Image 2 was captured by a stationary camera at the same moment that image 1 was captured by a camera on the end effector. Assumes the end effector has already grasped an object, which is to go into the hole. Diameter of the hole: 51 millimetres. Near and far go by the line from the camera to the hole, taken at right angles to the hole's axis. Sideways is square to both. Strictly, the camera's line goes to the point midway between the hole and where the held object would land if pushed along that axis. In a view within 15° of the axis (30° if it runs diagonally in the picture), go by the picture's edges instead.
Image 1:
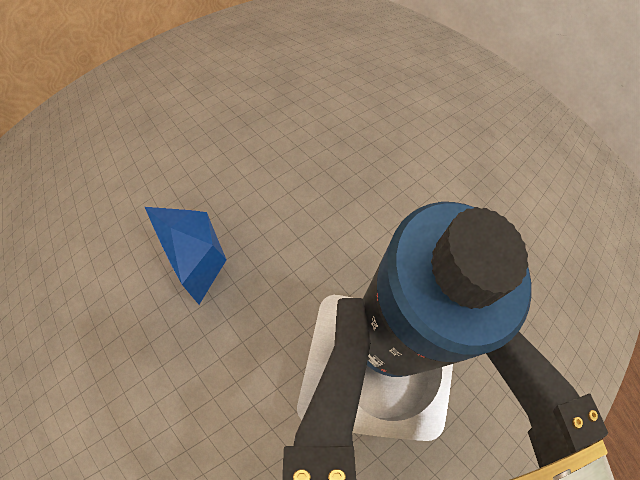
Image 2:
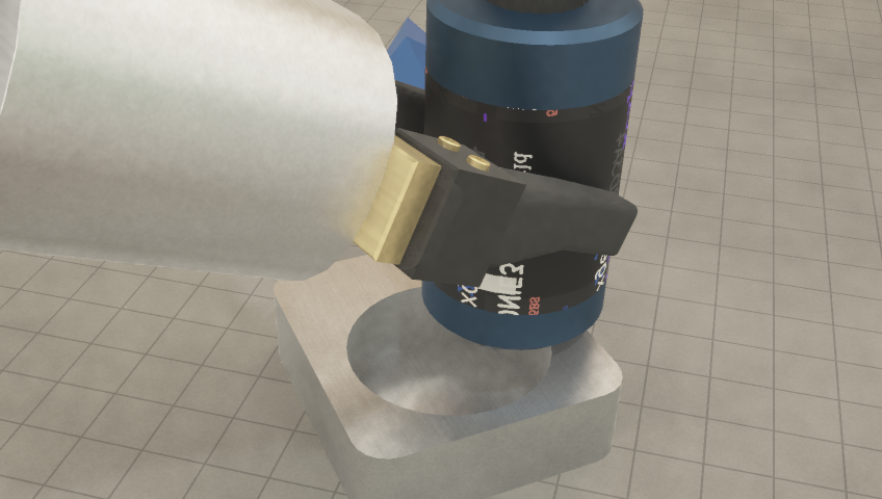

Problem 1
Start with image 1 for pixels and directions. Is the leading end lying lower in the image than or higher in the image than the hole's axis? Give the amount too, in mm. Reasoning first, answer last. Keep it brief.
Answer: Leading end at (396, 331), hole at (396, 371)
Gap along the axis ≈ 6.0 mm
Pushed straight in, it lands at (393, 334)
Its miss has a component of 35.0 px up in the image
Scale that way ≈ 1.9 px/mm
Offset = 35.0 / 1.9 = 18.4 mm
So: Higher, 18.4 mm

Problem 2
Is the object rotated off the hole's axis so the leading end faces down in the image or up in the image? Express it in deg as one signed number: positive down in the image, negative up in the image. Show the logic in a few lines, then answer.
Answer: Leading end at (396, 331)
50 mm back along its center line: (432, 301)
If it were straight, that would be at (433, 303)
The difference has a component of 1.7 px up in the image
At about 2.77 px/mm, that's 1.7 / 2.77 = 0.6 mm
Its rear end leans asin(0.6 / 50) = 1° that way, so its leading end points down in the image
So: 1

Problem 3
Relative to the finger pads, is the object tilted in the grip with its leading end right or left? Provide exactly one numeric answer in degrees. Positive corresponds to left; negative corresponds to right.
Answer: 0
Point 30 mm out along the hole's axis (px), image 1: (415, 366)
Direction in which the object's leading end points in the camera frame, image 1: [0.00, 0.46, 0.89]
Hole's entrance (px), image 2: (449, 344)
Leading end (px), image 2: (511, 298)
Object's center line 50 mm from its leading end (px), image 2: (525, 121)
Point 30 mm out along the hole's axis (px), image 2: (452, 244)
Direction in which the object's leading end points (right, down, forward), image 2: [-0.02, 0.83, 0.56]
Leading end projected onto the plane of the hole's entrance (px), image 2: (510, 316)
